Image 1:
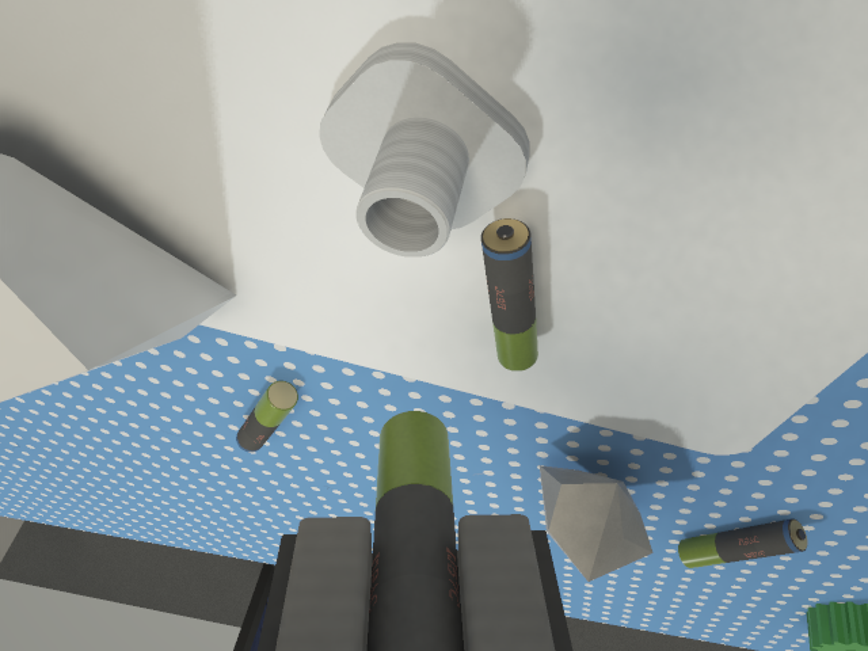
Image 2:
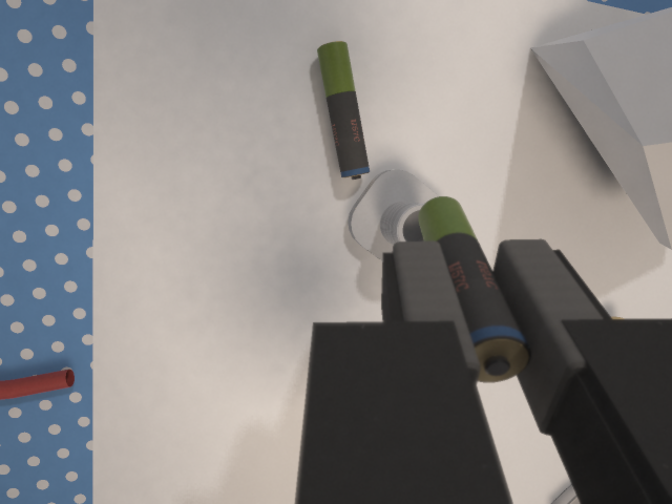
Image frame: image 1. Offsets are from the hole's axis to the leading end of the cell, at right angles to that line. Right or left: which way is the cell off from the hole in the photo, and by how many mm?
Right, 11.4 mm

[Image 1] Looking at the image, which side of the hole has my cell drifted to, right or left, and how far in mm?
Right, 11.4 mm

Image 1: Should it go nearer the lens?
Yes

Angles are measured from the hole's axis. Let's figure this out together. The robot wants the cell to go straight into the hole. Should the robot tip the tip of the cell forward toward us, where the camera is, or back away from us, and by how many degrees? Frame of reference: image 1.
Forward toward us, 27 degrees.

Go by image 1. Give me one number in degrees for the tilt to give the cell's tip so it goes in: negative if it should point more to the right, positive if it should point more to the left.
-8°

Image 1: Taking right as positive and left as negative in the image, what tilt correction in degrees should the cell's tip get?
8°

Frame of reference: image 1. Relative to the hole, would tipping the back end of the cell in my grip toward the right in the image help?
No
